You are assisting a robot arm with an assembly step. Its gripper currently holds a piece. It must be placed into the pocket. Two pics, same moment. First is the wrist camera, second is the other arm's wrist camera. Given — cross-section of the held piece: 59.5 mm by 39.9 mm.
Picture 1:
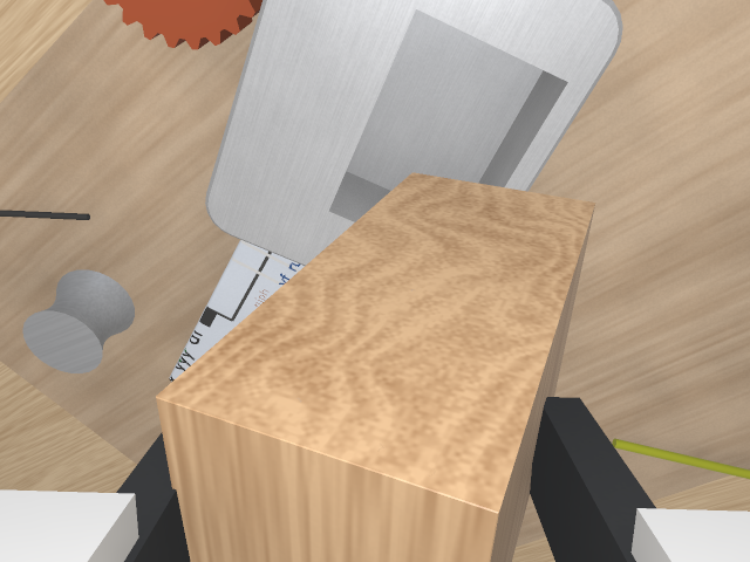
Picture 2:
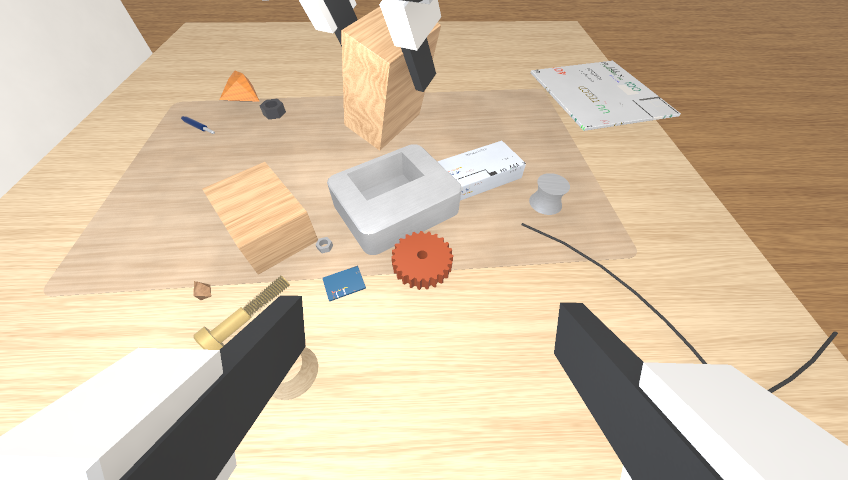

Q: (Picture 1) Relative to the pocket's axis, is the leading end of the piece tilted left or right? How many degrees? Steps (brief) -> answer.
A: Leading end at (484, 304)
50 mm back along its center line: (412, 439)
If it were straight, that would be at (493, 474)
The difference has a component of 80.9 px left
At about 5.83 px/mm, that's 80.9 / 5.83 = 13.9 mm
Its rear end leans asin(13.9 / 50) = 16° that way, so its leading end points right
So: right, 16°

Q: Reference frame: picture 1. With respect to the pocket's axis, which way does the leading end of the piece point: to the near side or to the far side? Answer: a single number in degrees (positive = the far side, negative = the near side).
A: 6

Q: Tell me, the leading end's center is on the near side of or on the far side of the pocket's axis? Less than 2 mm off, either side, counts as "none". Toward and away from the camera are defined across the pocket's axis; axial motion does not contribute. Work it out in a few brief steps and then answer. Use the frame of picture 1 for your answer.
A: Picture 1: leading end at (484, 304), pocket at (438, 152)
Picture 2: leading end at (383, 119), pocket at (385, 174)
Let g be the gap along the axis, d the offset away from picture 1's camera, and s the offset to the right in picture 1
s ≈ 11.7 mm
In picture 1 it looks 35.0 mm out along the axis: 0.38 g + 0.92 d - 0.08 s = 35.0
In picture 2 it looks 49.3 mm out along the axis: 0.76 g + 0.52 d + 0.4 s = 49.3
Solving: g = 44.6 mm, d = 20.6 mm
So: far side

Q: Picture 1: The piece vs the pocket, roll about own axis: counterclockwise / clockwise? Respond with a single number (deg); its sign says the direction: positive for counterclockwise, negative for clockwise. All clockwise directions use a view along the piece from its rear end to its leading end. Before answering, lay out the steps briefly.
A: Across its leading end, its midline runs from (405, 286) to (569, 324)
Matched to the pocket, that would run from (413, 260) to (557, 350)
So it's rolled about 22° counterclockwise
So: 22
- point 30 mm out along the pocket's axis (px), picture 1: (435, 199)
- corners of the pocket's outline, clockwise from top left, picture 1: (416, 8), (568, 82), (456, 265), (328, 211)
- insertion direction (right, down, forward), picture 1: [0.11, -0.55, 0.83]
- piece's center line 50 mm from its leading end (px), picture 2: (388, 72)
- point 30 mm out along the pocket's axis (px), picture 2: (382, 149)
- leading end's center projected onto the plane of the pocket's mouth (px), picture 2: (387, 159)
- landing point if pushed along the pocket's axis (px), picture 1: (479, 216)
